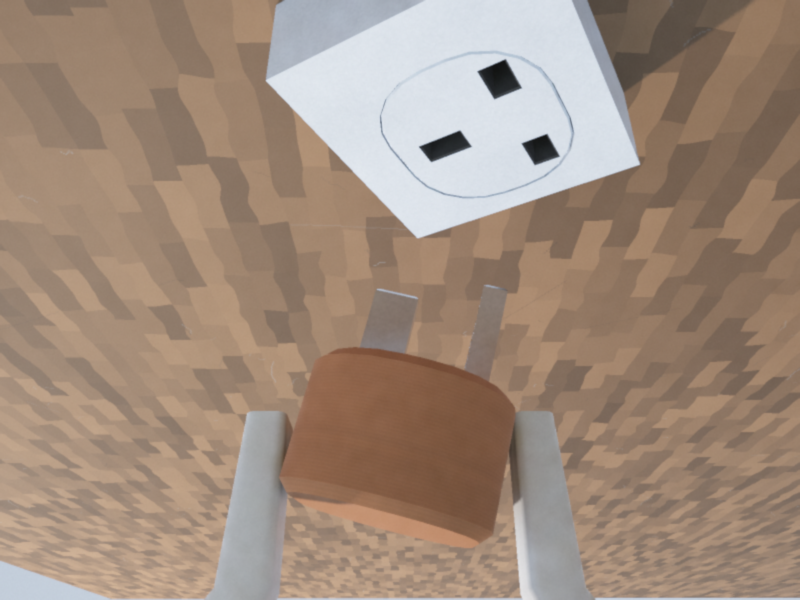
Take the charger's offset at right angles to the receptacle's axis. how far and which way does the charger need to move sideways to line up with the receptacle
10 mm right
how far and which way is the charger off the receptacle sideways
10 mm left
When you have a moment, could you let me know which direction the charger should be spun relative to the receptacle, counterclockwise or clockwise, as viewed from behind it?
Counterclockwise
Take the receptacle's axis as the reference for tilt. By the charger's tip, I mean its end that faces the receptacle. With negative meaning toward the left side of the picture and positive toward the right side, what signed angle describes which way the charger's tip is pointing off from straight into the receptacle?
+15°
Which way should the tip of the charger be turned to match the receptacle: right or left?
Left
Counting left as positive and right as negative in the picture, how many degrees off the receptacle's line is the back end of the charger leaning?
15°
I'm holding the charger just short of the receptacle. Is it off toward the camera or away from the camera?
It's off away from the camera.
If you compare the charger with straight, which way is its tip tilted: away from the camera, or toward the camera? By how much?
Toward the camera, 7 degrees
